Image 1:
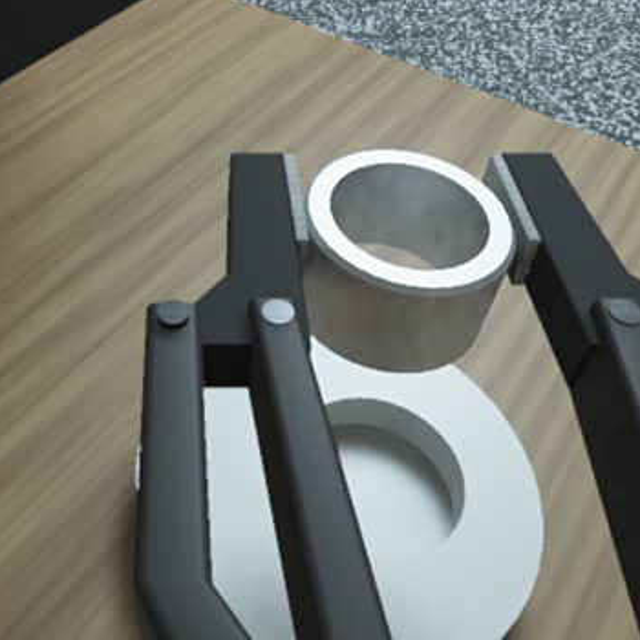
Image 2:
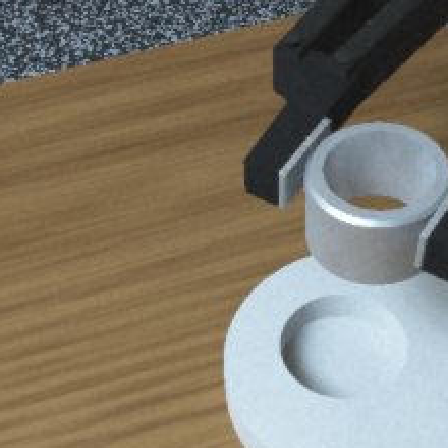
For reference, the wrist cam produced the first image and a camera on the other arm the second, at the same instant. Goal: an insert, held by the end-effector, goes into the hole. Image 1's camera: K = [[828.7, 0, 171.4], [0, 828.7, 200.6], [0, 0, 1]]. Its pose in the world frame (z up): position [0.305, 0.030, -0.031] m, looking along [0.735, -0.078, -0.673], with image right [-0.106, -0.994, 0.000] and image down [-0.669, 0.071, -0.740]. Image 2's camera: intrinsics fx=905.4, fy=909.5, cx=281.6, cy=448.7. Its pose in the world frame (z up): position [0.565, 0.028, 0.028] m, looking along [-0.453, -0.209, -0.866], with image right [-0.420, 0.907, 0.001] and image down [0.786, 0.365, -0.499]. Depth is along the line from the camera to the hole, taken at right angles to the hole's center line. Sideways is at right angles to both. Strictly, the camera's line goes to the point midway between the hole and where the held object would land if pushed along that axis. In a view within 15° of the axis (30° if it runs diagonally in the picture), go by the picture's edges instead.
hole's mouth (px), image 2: (343, 344)
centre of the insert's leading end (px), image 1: (383, 295)
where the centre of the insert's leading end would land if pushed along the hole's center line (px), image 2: (357, 361)
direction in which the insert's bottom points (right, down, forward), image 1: [-0.04, 0.74, 0.67]
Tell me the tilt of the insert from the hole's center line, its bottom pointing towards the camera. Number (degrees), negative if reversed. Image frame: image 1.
1
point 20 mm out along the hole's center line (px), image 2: (347, 304)
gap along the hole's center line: 57.6 mm
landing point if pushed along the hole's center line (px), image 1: (340, 458)
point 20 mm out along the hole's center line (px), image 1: (389, 423)
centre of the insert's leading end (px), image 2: (374, 232)
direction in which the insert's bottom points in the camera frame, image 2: [0.03, 0.51, 0.86]
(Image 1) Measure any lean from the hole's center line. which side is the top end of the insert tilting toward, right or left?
right
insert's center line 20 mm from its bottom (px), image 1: (407, 217)
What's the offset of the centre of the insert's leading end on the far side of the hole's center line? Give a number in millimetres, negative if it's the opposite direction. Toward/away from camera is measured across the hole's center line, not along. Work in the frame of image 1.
0.5
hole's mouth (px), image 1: (374, 472)
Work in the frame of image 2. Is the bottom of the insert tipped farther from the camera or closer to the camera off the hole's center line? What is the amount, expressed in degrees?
closer, 1°
